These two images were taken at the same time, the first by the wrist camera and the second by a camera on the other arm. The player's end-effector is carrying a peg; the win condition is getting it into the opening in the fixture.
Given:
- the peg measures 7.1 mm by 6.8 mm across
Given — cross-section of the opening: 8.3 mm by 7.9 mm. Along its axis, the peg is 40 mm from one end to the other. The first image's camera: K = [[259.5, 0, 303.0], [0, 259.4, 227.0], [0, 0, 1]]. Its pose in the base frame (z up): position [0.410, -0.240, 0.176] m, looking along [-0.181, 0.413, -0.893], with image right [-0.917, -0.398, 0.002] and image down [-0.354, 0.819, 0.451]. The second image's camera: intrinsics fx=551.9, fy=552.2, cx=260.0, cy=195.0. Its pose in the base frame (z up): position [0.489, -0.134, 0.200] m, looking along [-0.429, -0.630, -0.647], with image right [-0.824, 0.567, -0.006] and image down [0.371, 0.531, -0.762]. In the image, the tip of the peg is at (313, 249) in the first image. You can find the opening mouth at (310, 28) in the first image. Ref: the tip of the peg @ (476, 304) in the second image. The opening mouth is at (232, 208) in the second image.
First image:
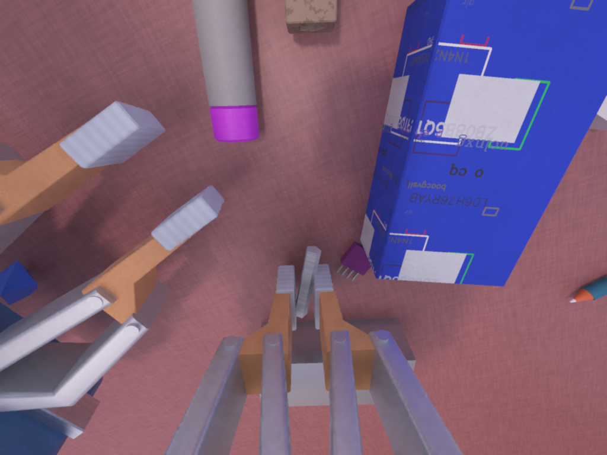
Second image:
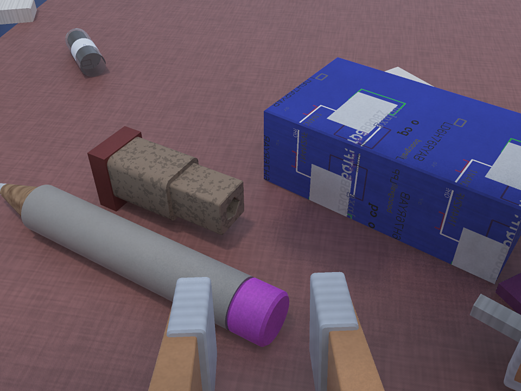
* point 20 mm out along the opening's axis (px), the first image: (311, 97)
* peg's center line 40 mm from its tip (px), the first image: (300, 312)
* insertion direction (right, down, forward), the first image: [-0.03, -0.89, -0.45]
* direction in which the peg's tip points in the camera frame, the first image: [0.16, -0.89, -0.43]
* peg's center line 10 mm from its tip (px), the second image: (509, 322)
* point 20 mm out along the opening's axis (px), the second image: (282, 227)
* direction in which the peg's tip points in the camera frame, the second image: [-0.75, -0.42, 0.51]
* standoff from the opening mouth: 84 mm
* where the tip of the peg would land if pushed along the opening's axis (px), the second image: (232, 208)
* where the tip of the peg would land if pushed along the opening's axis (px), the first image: (310, 28)

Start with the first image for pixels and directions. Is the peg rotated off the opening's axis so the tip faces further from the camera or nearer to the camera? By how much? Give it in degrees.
further, 1 degree

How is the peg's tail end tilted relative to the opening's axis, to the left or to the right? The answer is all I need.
left
